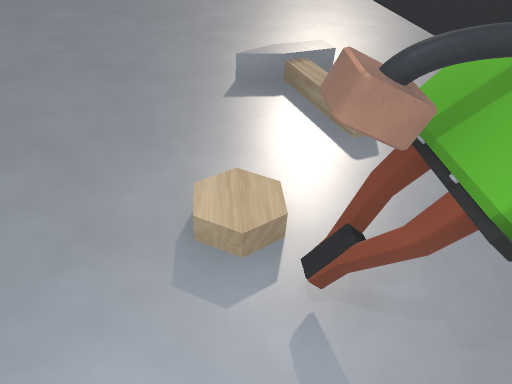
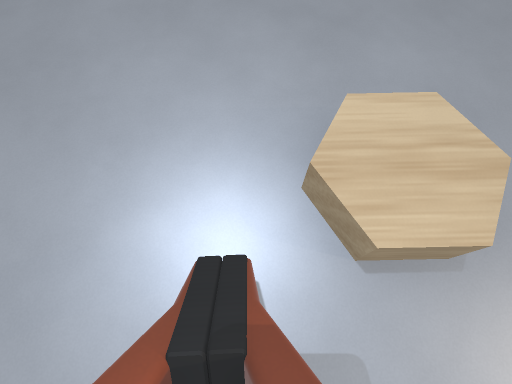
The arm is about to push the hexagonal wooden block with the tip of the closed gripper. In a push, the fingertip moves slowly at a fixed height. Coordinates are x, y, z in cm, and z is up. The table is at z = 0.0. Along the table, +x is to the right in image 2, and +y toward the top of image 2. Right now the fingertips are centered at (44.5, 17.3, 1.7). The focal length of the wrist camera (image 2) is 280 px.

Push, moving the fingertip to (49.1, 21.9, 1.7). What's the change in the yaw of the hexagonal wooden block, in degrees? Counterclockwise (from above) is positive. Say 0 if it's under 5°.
-22
